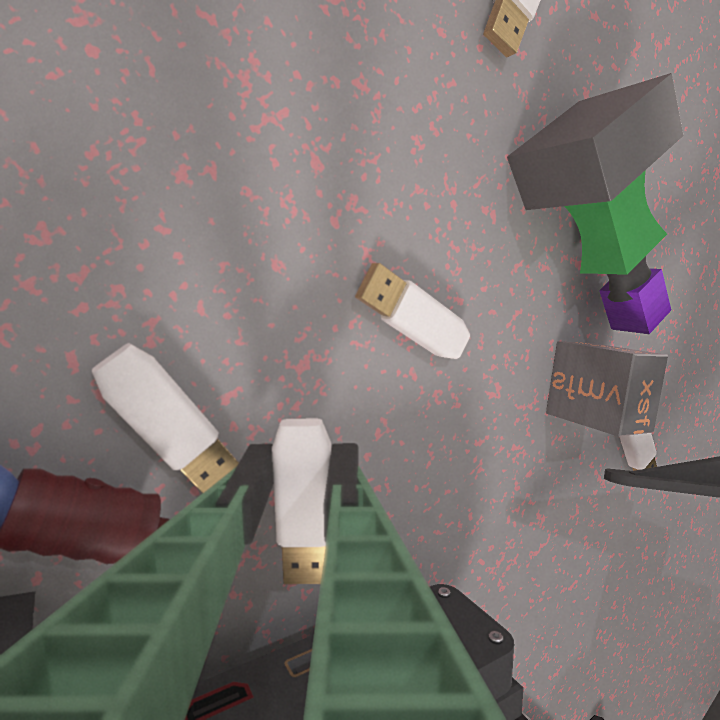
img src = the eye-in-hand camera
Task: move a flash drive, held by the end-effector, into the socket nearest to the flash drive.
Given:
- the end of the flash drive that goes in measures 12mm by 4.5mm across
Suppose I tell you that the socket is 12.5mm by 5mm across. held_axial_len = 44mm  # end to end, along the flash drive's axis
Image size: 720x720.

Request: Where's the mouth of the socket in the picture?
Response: (311, 659)
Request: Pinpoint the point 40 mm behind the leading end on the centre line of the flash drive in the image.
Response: (301, 437)
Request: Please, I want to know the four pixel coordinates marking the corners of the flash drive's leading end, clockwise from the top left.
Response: (285, 574), (329, 573), (328, 584), (283, 585)
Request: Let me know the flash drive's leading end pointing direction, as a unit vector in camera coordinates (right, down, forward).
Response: [0.01, 0.98, 0.20]
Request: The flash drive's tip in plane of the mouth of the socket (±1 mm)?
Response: no
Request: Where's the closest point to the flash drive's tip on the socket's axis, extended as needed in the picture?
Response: (309, 583)
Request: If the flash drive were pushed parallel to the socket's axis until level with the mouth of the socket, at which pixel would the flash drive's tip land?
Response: (309, 654)
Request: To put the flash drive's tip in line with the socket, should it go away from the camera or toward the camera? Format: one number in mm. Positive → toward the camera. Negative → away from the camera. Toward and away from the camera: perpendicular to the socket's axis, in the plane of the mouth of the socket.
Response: +1.7
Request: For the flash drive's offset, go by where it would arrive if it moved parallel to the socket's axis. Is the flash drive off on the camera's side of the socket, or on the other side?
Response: the other side
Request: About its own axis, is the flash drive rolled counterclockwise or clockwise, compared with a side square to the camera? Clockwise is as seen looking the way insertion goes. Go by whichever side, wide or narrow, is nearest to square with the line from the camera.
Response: clockwise
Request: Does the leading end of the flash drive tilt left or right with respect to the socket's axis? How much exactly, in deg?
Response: 0°
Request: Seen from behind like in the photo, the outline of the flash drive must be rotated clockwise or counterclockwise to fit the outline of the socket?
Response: counterclockwise
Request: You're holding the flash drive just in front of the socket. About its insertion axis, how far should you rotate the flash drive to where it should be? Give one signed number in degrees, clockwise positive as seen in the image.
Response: -30°
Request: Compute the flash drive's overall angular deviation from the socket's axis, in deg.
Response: 0°
